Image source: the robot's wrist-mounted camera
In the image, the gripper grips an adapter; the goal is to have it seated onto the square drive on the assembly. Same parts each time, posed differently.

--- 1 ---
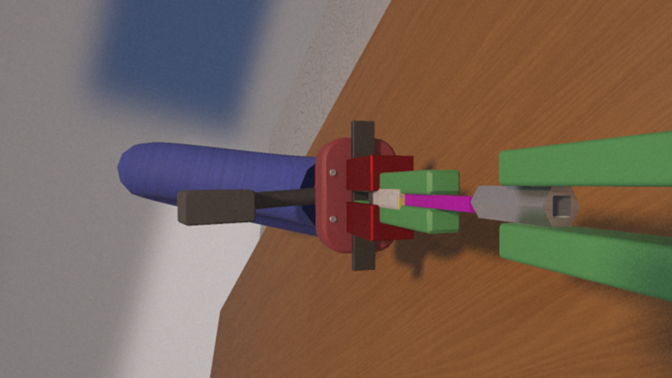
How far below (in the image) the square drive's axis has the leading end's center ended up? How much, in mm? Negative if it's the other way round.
-1.4

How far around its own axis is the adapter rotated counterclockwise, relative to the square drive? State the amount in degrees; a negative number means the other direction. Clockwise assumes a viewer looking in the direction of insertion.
0.0

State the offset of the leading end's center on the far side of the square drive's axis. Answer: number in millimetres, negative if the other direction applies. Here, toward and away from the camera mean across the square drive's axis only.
0.0

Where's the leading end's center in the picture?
[486, 201]

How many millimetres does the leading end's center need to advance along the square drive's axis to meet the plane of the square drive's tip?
6.2 mm

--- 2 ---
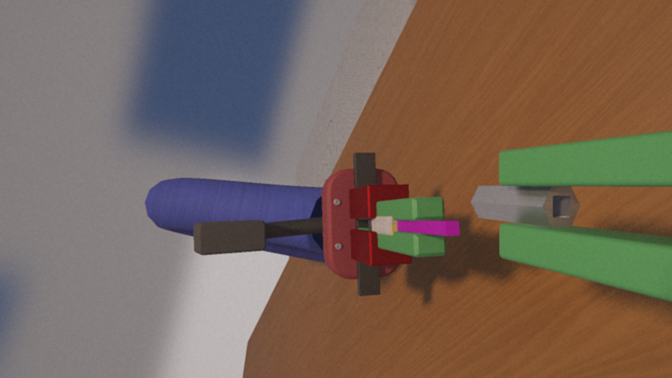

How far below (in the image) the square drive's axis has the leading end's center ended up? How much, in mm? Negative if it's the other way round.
-11.0

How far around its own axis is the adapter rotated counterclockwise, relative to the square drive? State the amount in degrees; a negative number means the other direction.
-0.5

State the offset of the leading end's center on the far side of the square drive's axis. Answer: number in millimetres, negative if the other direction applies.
2.9

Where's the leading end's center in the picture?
[486, 201]

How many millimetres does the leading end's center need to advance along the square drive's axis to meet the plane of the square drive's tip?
22.4 mm

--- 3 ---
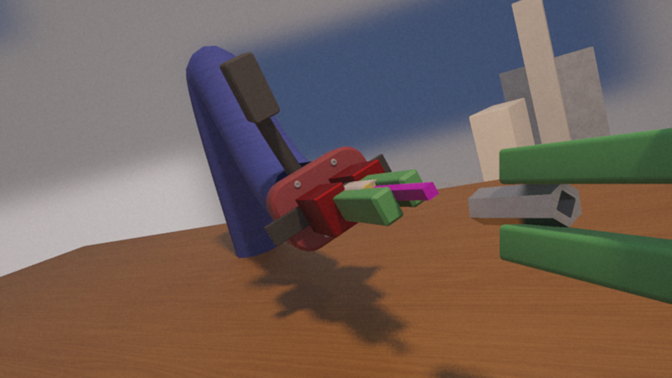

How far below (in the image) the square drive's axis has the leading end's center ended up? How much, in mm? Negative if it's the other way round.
6.5

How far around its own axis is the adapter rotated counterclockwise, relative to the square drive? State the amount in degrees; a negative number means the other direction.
34.4

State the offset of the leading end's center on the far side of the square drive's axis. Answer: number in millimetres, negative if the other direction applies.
5.7

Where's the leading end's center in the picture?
[481, 206]

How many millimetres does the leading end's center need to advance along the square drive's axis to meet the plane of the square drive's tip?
26.9 mm

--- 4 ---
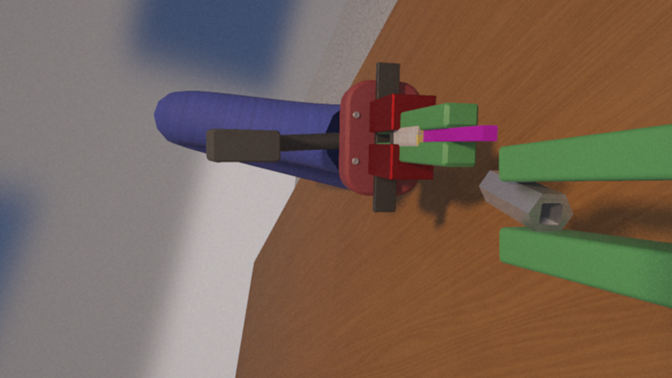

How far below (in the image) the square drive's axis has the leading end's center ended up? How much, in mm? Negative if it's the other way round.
20.8

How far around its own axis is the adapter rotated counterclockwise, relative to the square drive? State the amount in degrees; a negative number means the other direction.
0.0

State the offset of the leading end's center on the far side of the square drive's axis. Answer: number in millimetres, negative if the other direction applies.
0.0

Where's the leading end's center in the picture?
[496, 186]

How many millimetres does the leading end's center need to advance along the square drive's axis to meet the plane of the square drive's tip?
7.6 mm

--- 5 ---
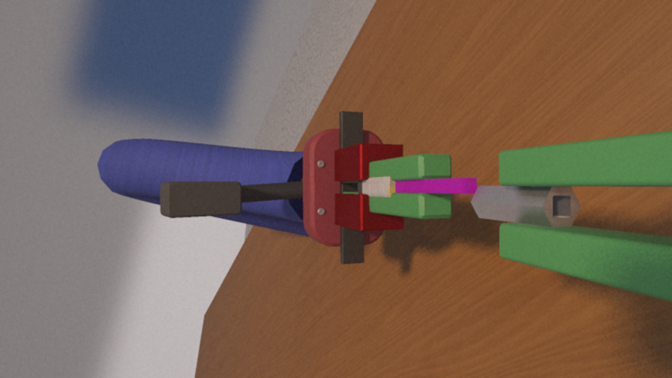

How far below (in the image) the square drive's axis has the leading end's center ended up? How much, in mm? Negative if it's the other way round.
6.2

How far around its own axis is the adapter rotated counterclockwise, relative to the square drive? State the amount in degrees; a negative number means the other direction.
0.0

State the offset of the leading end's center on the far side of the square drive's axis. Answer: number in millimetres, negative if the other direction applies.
4.7

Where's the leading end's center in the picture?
[486, 201]

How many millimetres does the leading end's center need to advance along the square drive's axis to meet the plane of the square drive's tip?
3.9 mm

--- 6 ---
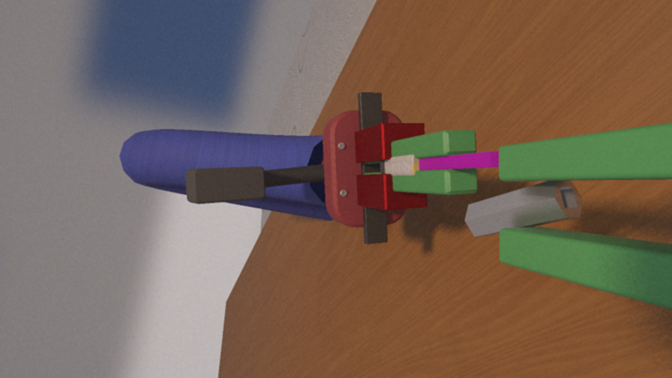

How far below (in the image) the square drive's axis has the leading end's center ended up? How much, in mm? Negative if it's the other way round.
24.3

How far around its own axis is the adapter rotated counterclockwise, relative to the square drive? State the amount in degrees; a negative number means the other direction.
-2.6

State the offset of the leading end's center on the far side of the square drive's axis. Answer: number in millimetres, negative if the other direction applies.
-10.0

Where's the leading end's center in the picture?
[477, 220]

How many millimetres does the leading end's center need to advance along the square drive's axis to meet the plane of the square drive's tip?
2.5 mm

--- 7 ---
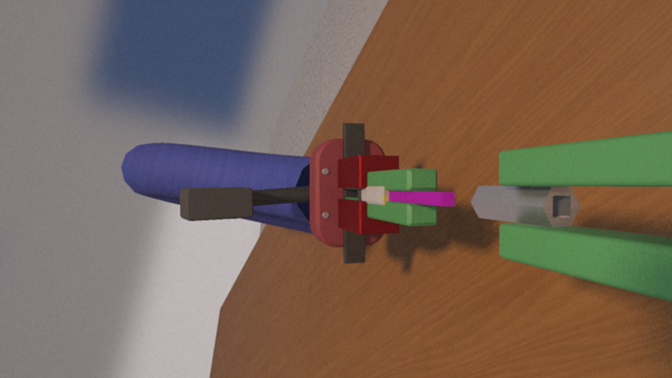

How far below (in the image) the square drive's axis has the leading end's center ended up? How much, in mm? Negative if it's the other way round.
0.0

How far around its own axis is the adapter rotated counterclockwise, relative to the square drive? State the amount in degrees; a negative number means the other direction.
0.0

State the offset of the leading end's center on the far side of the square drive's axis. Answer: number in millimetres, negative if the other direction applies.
0.0

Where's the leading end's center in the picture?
[486, 201]

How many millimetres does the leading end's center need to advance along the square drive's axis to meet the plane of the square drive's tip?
28.0 mm

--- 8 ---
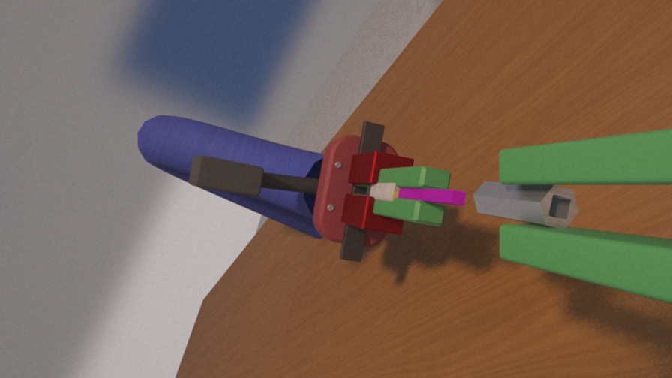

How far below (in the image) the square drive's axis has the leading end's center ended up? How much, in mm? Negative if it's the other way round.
-0.4

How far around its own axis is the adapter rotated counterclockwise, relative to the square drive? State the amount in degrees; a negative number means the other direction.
-2.5

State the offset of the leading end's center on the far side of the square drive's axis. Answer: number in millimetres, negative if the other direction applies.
-3.9

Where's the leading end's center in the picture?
[488, 199]

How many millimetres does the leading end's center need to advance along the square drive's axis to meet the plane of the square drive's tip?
27.4 mm
